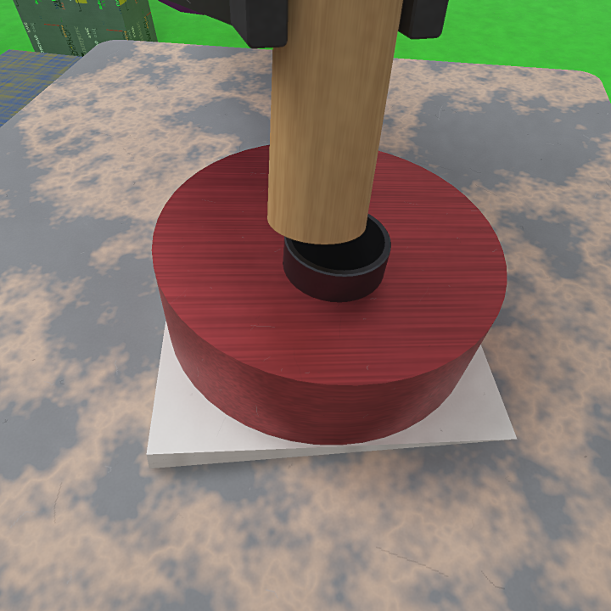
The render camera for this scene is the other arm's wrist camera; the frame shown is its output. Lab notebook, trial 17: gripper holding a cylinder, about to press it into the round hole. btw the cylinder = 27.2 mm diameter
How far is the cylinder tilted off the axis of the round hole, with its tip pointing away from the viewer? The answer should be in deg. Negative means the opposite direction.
-13
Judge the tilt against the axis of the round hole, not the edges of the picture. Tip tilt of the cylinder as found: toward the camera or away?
As found, the tip is tilted 13° toward the camera.
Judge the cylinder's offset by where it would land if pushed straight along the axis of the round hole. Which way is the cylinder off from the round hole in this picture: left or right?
left
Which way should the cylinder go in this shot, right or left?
It should go right.
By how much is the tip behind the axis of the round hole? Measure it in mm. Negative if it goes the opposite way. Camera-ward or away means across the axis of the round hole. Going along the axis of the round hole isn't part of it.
-4
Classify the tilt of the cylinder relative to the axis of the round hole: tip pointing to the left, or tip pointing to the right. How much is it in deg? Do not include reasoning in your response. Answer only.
1° right
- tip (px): [316, 220]
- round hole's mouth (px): [338, 236]
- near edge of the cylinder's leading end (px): [312, 243]
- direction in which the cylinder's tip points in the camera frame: [-0.07, 0.81, 0.59]
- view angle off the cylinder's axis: 64°
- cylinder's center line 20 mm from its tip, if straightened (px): [324, 155]
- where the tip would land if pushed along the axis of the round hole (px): [314, 242]
